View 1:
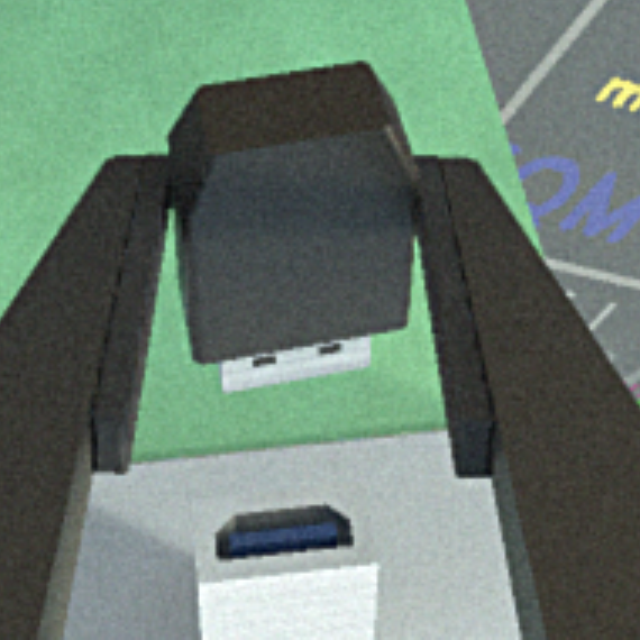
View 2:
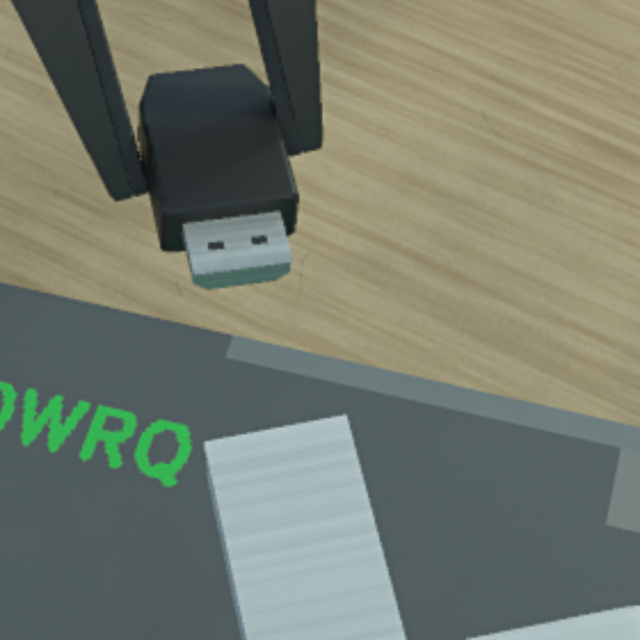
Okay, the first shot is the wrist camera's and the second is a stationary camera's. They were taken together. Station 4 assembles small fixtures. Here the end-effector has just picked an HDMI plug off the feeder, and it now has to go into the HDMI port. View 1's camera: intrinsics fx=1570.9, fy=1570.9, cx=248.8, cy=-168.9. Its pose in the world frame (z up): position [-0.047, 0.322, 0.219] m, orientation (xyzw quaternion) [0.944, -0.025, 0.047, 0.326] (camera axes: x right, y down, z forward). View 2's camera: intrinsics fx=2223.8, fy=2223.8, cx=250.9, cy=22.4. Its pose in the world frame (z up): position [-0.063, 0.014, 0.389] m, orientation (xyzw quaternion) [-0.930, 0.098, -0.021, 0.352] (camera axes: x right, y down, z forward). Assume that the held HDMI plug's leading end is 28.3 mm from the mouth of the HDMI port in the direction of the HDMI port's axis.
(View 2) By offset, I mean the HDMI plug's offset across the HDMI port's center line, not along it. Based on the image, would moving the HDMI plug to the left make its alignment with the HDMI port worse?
No
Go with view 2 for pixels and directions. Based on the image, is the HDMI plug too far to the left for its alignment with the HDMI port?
No
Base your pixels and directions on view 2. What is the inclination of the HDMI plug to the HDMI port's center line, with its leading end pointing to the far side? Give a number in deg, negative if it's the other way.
0.0
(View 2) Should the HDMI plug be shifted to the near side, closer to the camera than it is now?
Yes
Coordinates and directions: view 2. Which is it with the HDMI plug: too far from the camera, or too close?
Too far from the camera, 2 mm.
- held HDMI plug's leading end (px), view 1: (291, 360)
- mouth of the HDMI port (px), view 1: (283, 531)
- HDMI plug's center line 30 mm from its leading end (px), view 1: (291, 151)
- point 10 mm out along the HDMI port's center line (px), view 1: (282, 480)
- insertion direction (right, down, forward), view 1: [0.02, 0.79, 0.62]
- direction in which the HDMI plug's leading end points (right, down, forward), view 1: [0.02, 0.79, 0.62]
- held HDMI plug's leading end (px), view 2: (242, 277)
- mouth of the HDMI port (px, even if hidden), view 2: (276, 446)
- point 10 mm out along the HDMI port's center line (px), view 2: (260, 382)
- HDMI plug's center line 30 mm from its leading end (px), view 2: (203, 113)
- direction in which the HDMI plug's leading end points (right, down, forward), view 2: [0.20, 0.73, -0.65]
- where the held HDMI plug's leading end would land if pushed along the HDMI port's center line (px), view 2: (284, 451)
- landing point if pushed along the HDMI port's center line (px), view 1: (291, 515)
